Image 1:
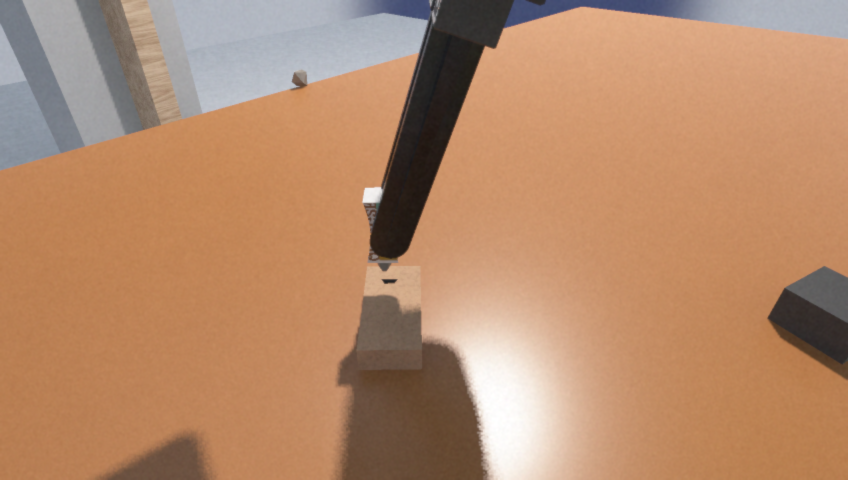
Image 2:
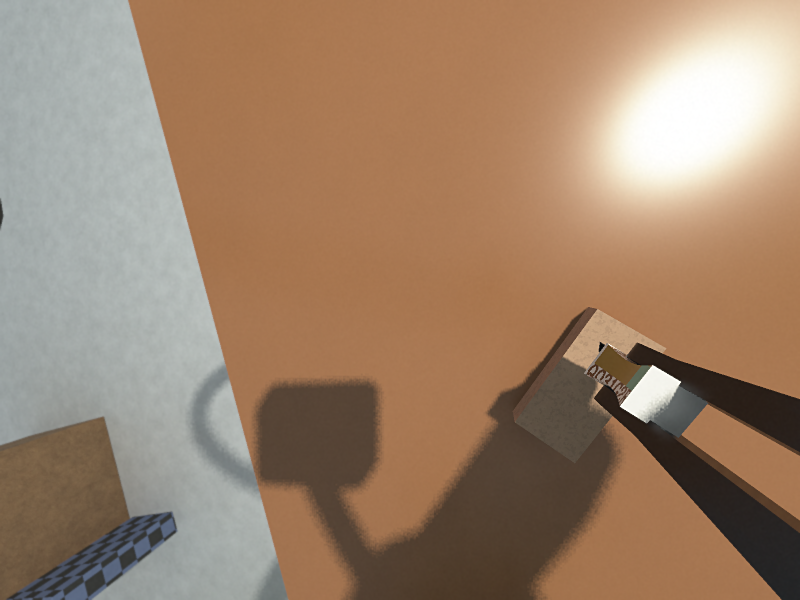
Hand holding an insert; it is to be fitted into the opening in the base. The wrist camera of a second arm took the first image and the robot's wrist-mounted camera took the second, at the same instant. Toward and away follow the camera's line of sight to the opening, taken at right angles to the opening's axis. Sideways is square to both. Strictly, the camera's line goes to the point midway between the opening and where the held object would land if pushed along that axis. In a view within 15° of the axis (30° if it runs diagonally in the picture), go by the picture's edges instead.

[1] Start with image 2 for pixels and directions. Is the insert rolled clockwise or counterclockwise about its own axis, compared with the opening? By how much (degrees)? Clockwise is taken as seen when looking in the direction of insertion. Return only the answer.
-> 0°

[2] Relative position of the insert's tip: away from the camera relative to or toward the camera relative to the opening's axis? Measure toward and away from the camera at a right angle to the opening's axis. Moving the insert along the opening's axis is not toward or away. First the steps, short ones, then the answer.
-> Image 2: tip at (605, 363), opening at (607, 351)
Image 1: tip at (384, 270), opening at (389, 281)
Let g be the gap along the axis, d the offset away from image 2's camera, and s the offset downward in image 2
s ≈ 3.7 mm
In image 2 it looks 1.4 mm out along the axis: 0.34 g + 0.94 d - 0.04 s = 1.4
In image 1 it looks 4.6 mm out along the axis: 0.77 g - 0.05 d - 0.64 s = 4.6
Solving: g = 8.9 mm, d = -1.6 mm
Final answer: toward

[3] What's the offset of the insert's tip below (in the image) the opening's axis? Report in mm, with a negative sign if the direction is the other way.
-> 3.7

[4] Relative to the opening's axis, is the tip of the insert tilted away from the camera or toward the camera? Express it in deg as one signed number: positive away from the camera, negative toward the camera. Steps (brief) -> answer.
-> If it were straight, the insert would be seen about 21° from end-on
It's seen about 21° from end-on
Its tail end leans 21 - 21 = 0°
Final answer: 0
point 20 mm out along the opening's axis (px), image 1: (387, 244)
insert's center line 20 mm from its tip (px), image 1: (382, 231)
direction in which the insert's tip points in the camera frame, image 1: [0.00, 0.82, 0.57]
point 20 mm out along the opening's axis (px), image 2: (631, 365)
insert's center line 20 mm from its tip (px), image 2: (631, 380)
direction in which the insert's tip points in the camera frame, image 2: [0.26, -0.04, 0.96]
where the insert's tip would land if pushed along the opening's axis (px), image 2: (596, 357)
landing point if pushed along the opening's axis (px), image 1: (385, 286)
